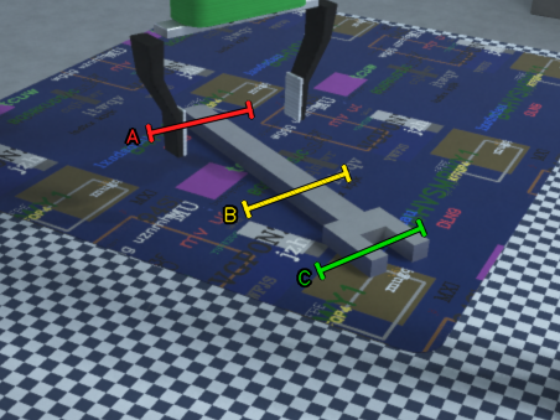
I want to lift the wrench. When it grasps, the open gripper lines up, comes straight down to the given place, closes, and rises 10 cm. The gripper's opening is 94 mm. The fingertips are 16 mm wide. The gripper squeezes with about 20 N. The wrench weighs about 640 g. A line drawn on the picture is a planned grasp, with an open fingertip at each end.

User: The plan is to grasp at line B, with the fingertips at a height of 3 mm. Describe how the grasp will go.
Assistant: It's held firmly, and lifts cleanly.
